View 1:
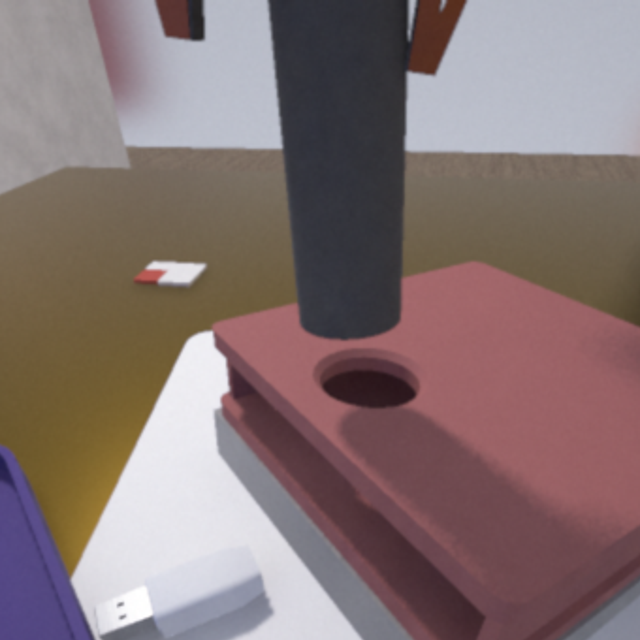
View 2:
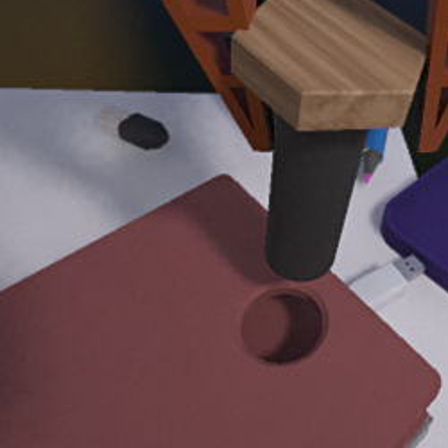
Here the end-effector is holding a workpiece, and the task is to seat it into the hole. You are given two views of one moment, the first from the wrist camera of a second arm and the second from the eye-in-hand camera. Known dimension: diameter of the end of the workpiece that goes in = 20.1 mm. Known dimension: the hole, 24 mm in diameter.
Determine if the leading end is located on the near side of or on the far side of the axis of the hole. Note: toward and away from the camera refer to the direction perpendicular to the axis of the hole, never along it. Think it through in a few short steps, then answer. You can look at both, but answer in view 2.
View 2: leading end at [300, 251], hole at [282, 320]
View 1: leading end at [350, 318], hole at [370, 375]
Let g be the gap along the axis, d the offset away from view 2's camera, and s the offset to the right in view 2
s ≈ 5.7 mm
In view 2 it looks 18.1 mm out along the axis: 0.48 g + 0.88 d - 0.03 s = 18.1
In view 1 it looks 10.8 mm out along the axis: 0.86 g - 0.51 d - 0.02 s = 10.8
Solving: g = 18.9 mm, d = 10.5 mm
=> far side
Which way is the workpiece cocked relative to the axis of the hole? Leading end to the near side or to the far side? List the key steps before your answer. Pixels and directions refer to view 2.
Leading end at [300, 251]
50 mm back along its center line: [324, 116]
If it were straight, that would be at [300, 111]
The difference has a component of 4.2 px to the near side
At about 2.96 px/mm, that's 4.2 / 2.96 = 1.4 mm
Its back end leans asin(1.4 / 50) = 2° that way, so its leading end points to the far side
=> far side
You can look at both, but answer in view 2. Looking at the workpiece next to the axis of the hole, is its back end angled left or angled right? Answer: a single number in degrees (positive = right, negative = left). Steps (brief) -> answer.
Leading end at [300, 251]
50 mm back along its center line: [324, 116]
If it were straight, that would be at [300, 111]
The difference has a component of 23.5 px right
At about 4.72 px/mm, that's 23.5 / 4.72 = 5.0 mm
Its back end leans asin(5.0 / 50) = 6° that way, so its leading end points left
=> 6
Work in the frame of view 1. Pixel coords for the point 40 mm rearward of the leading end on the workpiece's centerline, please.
[340, 66]
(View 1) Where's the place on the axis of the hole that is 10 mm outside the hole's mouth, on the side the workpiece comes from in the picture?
[374, 336]
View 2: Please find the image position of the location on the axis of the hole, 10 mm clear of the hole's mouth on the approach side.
[281, 302]
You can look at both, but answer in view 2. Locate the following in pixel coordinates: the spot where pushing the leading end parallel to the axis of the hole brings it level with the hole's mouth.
[300, 287]
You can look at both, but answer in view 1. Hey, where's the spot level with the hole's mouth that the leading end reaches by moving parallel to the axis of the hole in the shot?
[344, 398]
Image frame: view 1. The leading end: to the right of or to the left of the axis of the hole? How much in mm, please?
left, 5.5 mm
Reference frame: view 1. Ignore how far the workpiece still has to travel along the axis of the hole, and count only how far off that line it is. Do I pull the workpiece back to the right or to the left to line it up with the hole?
right
